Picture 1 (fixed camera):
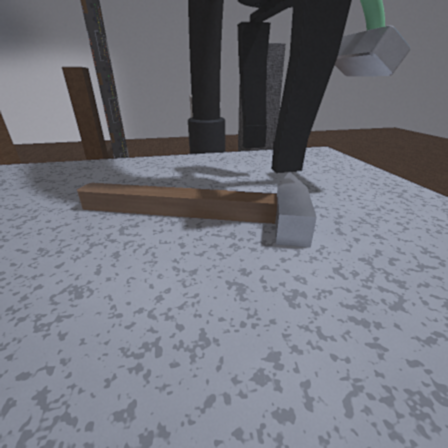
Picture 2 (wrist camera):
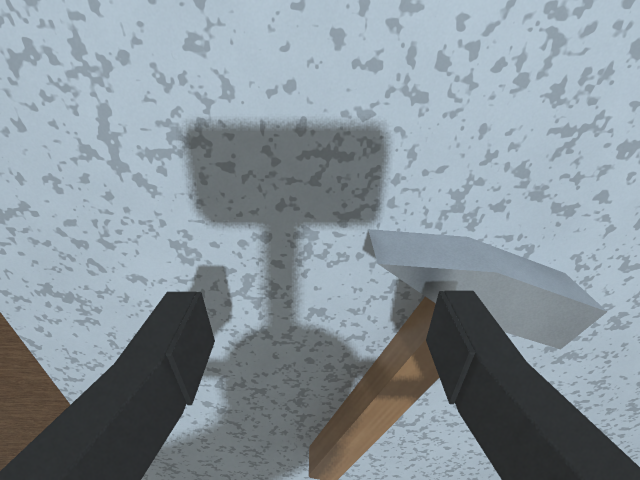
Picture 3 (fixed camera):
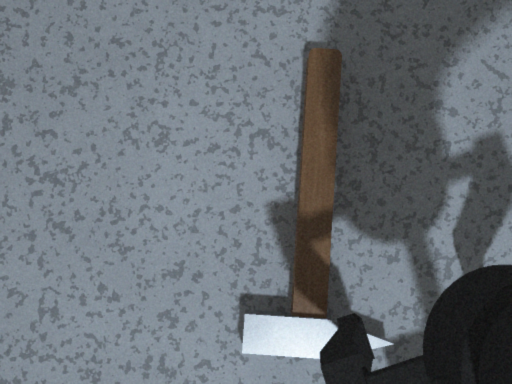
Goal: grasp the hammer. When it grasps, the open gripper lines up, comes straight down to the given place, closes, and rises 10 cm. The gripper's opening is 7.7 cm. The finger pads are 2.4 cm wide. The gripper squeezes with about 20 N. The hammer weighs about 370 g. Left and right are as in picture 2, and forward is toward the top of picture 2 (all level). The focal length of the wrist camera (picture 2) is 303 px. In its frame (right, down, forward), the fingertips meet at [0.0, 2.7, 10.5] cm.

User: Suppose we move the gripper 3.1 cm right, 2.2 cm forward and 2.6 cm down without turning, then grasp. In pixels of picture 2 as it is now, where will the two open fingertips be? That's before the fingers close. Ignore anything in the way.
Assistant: [300, 224] and [503, 223]

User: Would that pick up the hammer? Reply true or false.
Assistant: false

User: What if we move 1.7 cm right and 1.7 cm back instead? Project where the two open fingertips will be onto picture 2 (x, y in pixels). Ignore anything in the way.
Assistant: [262, 349] and [467, 348]

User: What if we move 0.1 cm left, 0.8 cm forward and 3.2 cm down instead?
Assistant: [226, 246] and [410, 245]

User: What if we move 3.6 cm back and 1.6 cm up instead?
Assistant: [214, 421] and [426, 420]
